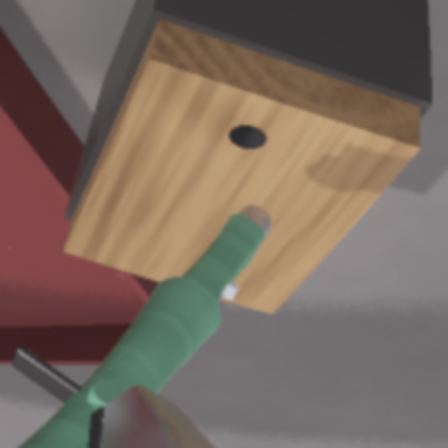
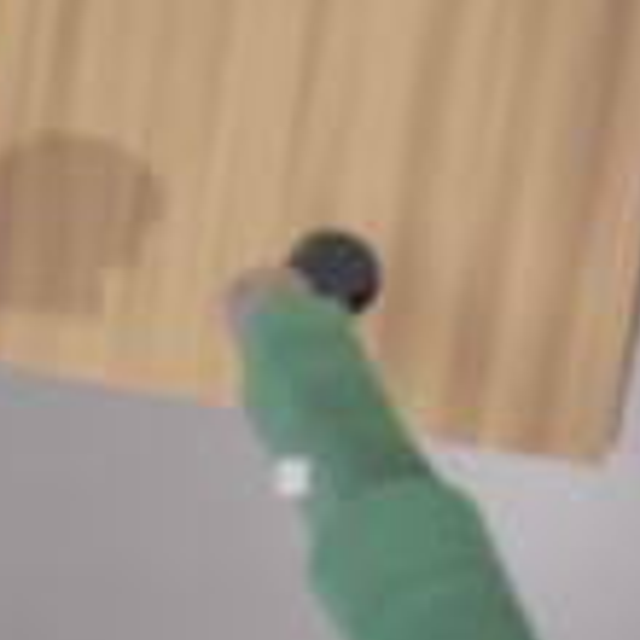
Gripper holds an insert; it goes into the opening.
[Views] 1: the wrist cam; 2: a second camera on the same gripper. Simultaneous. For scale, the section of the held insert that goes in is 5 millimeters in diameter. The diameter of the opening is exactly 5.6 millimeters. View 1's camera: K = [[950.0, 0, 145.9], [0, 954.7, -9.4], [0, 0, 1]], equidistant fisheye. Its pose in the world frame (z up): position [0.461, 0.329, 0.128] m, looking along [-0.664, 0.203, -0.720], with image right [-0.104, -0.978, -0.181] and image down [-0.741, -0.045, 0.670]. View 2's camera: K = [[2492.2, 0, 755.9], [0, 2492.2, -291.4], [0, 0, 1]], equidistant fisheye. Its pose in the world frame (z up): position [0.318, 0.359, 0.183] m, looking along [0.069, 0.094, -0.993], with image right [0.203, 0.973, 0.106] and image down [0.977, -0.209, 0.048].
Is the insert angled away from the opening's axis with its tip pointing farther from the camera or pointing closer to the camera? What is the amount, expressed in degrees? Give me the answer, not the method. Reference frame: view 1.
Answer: 21.8° farther

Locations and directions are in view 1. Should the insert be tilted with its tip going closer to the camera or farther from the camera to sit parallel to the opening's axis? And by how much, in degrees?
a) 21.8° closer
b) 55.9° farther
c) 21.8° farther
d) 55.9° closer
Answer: a

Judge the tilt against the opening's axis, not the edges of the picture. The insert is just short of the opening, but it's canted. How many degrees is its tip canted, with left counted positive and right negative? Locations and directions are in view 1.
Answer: -18.3°

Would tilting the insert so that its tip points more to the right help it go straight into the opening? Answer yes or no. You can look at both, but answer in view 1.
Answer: no

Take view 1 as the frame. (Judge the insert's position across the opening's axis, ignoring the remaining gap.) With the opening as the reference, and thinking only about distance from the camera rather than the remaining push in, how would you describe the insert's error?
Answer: Further from the camera than the target

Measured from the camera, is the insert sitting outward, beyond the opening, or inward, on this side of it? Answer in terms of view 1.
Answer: Outward
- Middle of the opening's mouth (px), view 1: [247, 137]
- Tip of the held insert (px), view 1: [255, 220]
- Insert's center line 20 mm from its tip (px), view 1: [192, 300]
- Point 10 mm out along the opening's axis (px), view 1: [239, 193]
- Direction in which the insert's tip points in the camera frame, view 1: [0.47, -0.29, 0.83]
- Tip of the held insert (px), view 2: [263, 302]
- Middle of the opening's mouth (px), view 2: [332, 275]
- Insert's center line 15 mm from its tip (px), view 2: [352, 471]
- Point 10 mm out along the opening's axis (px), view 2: [322, 325]
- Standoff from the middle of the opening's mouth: 12.4 mm
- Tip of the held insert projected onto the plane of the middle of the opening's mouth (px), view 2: [281, 242]
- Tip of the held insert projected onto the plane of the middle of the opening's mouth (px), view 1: [264, 149]
